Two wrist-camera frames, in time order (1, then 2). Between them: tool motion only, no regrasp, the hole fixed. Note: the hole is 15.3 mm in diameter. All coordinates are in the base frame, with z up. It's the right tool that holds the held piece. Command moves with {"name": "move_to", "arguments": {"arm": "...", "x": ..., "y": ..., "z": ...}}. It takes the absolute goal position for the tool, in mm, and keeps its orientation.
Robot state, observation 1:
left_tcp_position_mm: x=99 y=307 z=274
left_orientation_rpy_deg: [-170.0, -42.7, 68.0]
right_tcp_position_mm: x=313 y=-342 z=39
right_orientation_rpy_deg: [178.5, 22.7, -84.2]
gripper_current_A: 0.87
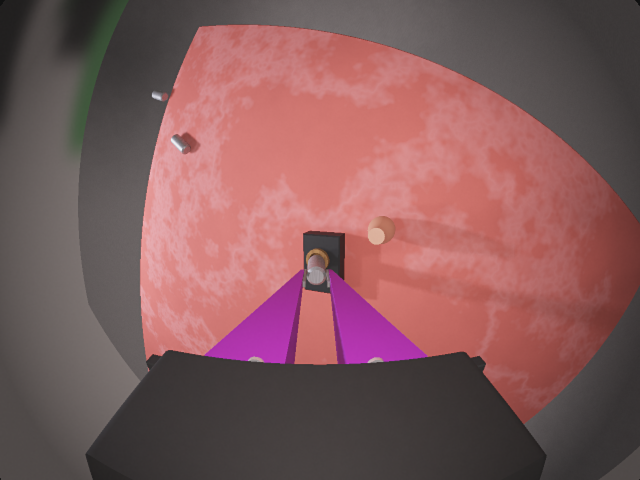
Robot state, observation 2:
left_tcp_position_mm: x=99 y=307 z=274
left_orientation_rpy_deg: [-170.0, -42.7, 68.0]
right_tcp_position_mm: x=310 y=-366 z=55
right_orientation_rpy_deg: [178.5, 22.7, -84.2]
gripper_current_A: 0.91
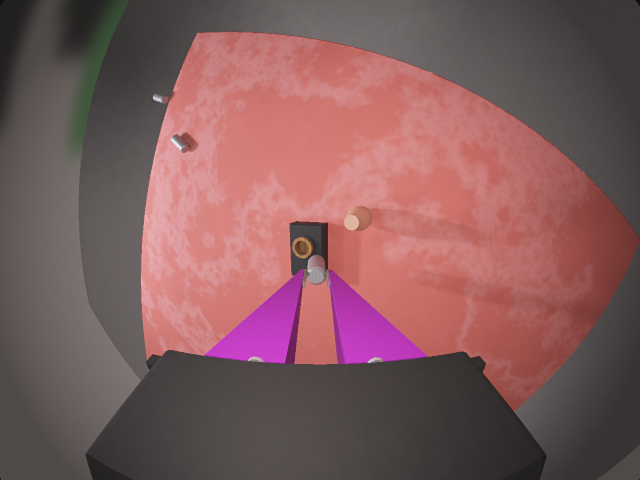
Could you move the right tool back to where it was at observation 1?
{"name": "move_to", "arguments": {"arm": "right", "x": 313, "y": -342, "z": 39}}

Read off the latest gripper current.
0.91 A

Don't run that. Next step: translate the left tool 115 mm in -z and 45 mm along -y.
{"name": "move_to", "arguments": {"arm": "left", "x": 99, "y": 262, "z": 159}}
